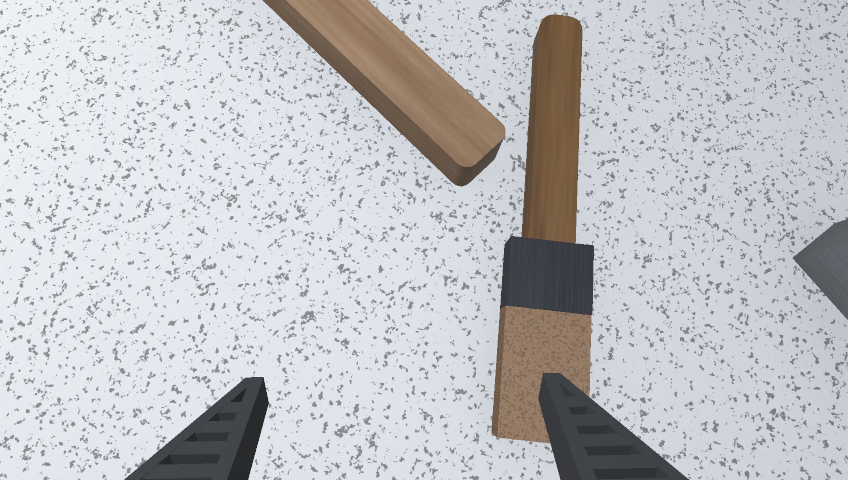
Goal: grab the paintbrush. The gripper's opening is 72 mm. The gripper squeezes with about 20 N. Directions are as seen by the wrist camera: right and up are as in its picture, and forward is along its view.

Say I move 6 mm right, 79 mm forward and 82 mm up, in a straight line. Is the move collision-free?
No

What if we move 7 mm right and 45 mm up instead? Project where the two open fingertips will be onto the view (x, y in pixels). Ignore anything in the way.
[291, 216] and [565, 215]

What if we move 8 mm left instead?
[234, 390] and [509, 386]

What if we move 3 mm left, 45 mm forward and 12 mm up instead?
[297, 317] and [501, 315]
